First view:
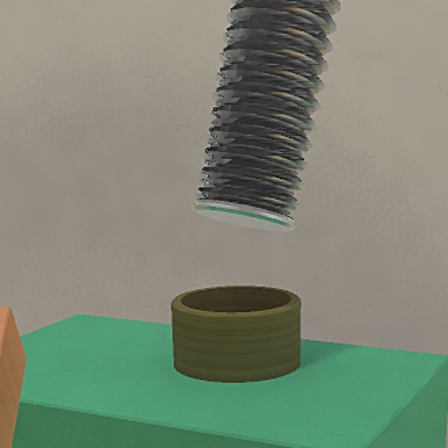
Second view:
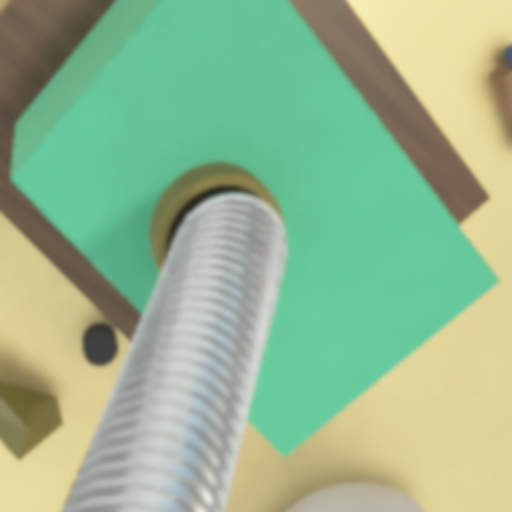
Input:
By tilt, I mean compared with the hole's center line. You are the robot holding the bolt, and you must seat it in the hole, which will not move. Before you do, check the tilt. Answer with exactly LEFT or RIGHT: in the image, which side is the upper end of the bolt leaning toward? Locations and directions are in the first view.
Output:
RIGHT
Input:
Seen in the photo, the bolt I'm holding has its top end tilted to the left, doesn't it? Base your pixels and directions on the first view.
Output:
No
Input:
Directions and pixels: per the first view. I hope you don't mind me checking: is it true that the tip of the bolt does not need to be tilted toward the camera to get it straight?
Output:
Yes
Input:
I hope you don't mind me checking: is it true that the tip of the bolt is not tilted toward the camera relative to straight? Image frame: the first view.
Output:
No
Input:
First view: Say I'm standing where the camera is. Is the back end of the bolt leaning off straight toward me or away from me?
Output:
Away
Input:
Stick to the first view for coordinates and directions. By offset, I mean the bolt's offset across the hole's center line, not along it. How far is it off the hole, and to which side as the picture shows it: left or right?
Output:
2 mm to the right
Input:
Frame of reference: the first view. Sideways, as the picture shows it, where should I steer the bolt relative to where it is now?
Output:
Further left
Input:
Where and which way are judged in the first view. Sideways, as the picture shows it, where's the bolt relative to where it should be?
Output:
Too far right
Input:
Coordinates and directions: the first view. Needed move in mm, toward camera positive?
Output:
-3 mm
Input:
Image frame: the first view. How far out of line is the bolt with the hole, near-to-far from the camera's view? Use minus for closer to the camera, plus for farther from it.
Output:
-3 mm
